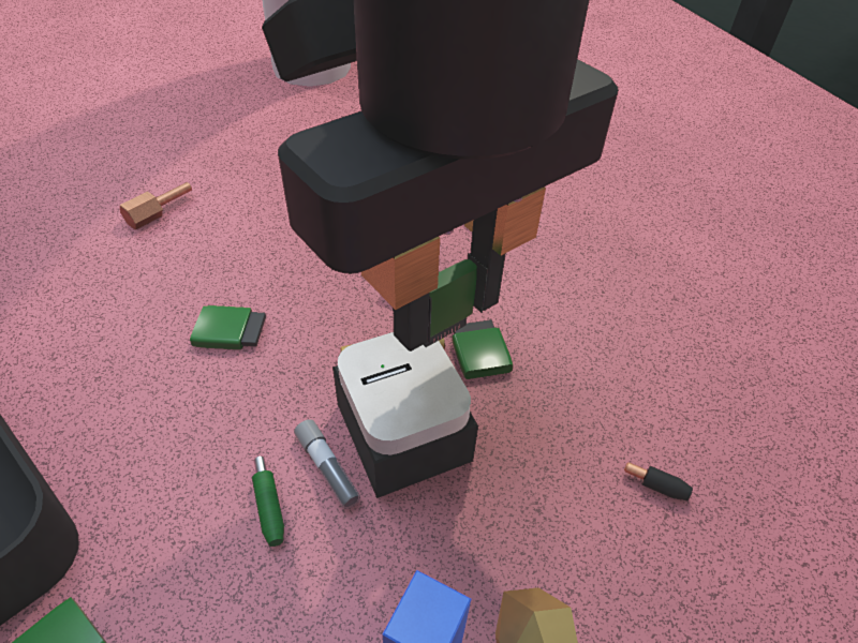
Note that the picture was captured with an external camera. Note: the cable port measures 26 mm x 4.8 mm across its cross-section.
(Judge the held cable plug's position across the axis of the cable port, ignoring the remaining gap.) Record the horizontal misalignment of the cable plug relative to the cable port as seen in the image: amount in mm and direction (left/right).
28 mm right
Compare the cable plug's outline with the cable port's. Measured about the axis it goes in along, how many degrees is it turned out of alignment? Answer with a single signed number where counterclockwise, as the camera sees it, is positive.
+13 degrees
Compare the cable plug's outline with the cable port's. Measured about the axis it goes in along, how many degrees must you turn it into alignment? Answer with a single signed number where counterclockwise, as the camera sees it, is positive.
-13 degrees
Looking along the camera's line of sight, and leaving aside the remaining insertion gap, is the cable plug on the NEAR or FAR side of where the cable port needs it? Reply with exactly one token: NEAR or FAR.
FAR
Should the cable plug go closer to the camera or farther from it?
Closer
